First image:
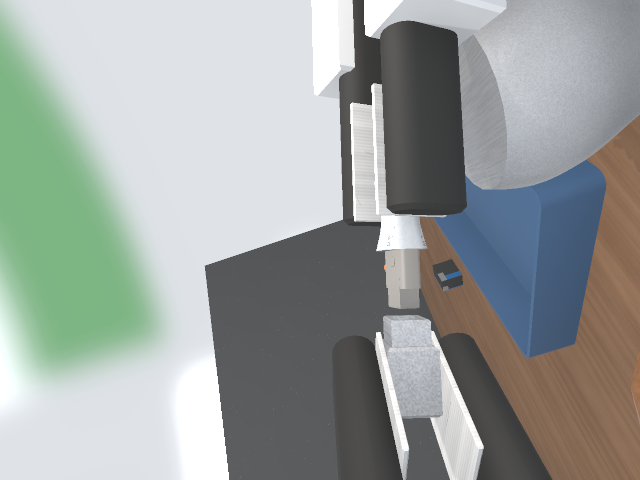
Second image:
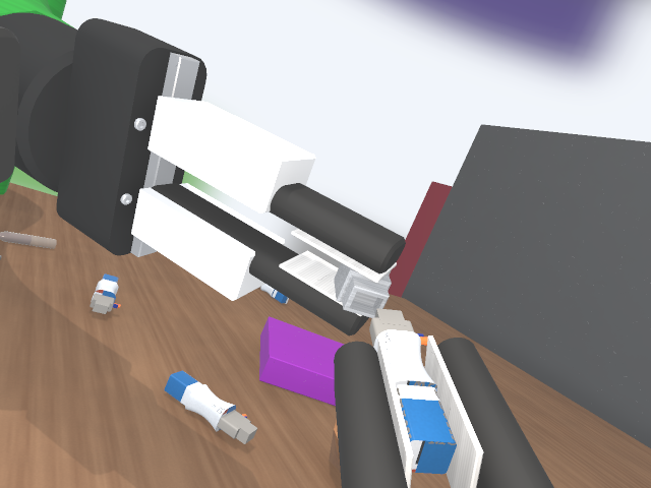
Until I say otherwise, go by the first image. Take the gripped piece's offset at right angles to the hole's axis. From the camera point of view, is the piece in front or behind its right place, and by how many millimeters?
Behind, 8.0 mm

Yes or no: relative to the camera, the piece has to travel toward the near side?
Yes

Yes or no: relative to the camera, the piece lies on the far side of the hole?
Yes
